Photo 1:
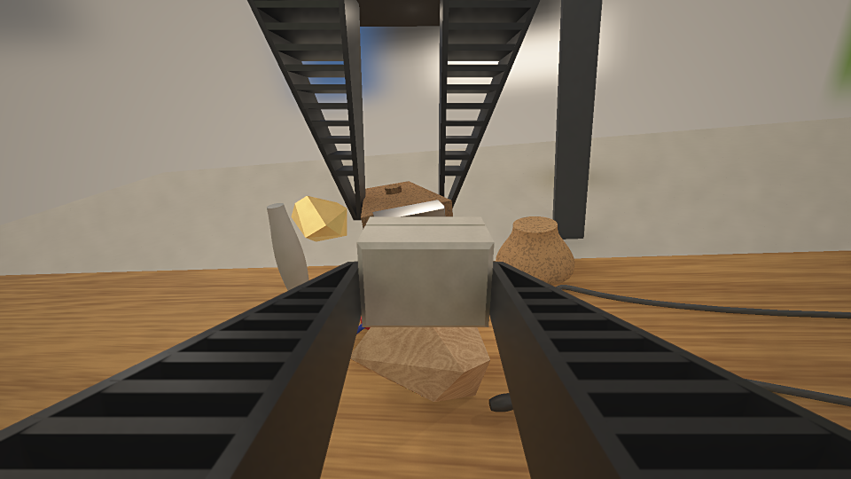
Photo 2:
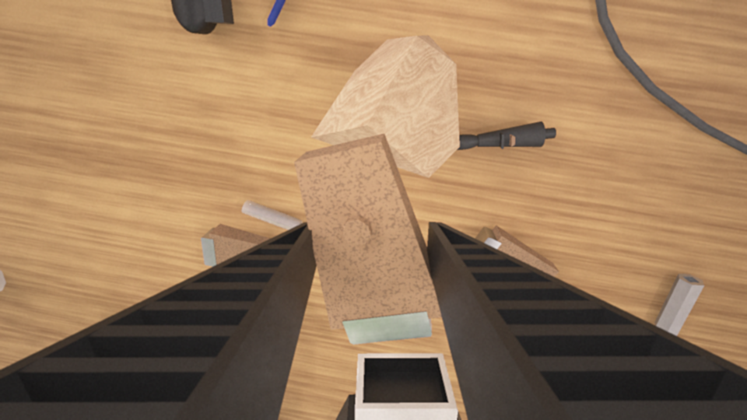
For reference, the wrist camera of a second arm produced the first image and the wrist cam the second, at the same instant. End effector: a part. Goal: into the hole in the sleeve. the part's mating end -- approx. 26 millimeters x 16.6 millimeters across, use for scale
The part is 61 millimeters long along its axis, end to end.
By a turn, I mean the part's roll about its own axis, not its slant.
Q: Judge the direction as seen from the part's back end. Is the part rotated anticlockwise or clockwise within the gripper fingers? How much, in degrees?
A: 7 degrees clockwise
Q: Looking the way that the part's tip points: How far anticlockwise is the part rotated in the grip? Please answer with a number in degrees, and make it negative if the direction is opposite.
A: -7
